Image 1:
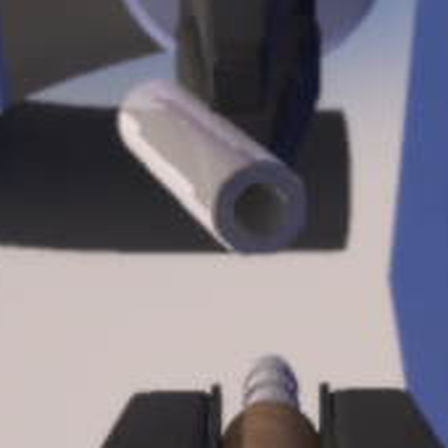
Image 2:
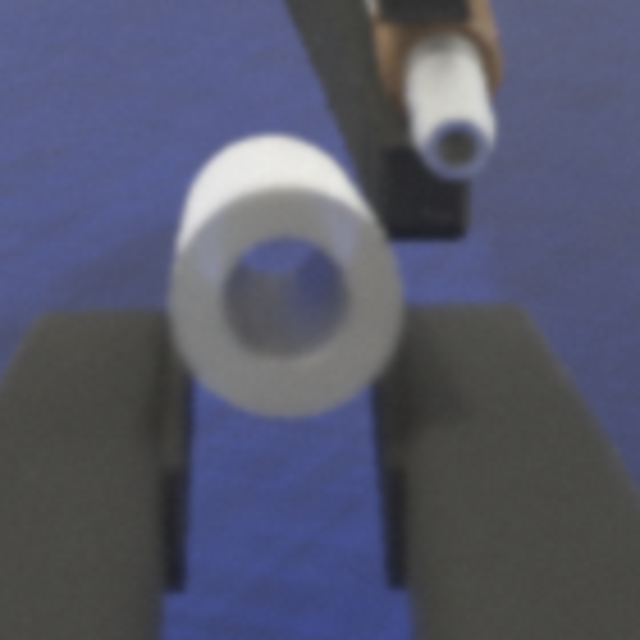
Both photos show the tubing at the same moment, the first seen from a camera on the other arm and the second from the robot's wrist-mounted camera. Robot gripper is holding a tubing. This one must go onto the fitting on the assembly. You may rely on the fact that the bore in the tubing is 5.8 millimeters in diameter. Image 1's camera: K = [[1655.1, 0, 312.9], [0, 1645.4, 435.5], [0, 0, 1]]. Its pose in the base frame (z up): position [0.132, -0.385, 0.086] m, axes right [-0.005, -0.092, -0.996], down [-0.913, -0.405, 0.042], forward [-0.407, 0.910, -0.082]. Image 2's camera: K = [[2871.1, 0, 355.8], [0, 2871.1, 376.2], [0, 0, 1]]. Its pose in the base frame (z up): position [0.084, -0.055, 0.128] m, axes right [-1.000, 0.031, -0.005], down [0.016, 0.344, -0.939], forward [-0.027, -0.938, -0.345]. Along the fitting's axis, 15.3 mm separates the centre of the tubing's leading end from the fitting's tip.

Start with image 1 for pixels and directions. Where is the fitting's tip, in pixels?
(270, 374)

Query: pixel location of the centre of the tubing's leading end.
(260, 210)

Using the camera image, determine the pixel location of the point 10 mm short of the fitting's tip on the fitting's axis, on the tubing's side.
(269, 338)

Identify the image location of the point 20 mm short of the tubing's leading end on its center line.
(210, 165)

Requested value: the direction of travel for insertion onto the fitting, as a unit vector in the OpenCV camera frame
[0.03, 0.41, -0.91]

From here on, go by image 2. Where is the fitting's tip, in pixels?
(457, 148)

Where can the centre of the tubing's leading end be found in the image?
(271, 223)

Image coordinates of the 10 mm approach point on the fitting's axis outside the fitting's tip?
(467, 201)

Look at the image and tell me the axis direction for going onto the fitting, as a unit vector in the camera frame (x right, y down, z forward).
[-0.03, -0.40, 0.91]

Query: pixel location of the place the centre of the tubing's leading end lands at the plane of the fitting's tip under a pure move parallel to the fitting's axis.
(270, 139)

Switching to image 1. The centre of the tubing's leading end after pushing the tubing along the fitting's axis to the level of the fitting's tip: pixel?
(260, 255)

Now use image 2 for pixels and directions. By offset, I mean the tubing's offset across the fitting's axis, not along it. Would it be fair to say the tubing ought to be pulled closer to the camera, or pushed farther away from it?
pushed

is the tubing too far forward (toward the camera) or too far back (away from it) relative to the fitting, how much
too far forward, 1.9 mm

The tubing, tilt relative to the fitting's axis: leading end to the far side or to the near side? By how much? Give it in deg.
16° to the far side

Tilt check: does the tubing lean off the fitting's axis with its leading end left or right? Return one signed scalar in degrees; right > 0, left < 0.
-2

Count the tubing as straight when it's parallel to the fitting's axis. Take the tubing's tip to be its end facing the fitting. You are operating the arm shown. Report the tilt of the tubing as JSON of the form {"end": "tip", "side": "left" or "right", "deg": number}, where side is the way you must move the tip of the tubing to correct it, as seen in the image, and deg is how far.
{"end": "tip", "side": "right", "deg": 2}

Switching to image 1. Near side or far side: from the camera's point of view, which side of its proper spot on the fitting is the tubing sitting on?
Near side

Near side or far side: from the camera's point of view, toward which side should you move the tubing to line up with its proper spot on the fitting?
Far side
